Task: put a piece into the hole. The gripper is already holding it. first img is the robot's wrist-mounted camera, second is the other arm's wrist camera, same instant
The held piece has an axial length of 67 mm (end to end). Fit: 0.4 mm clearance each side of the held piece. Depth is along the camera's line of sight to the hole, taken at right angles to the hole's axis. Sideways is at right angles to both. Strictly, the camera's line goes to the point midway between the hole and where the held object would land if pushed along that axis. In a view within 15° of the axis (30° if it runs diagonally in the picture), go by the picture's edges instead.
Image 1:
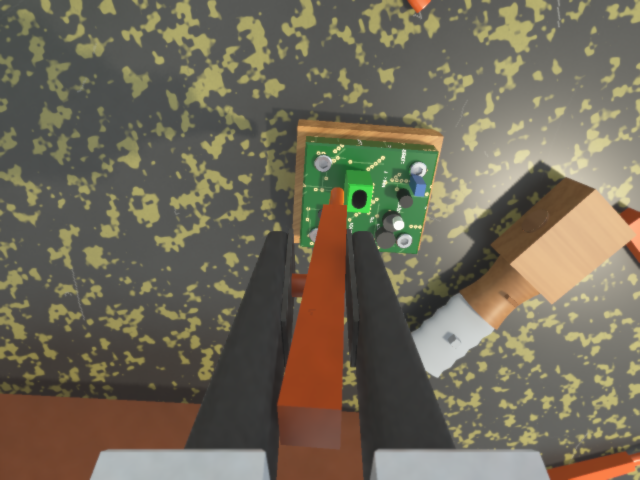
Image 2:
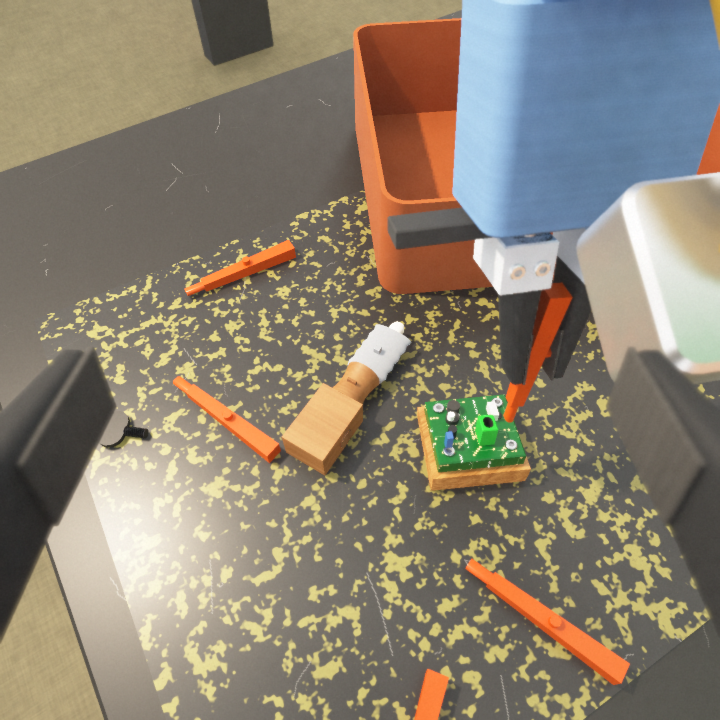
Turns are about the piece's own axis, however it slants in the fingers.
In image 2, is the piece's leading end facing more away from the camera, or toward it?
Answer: away
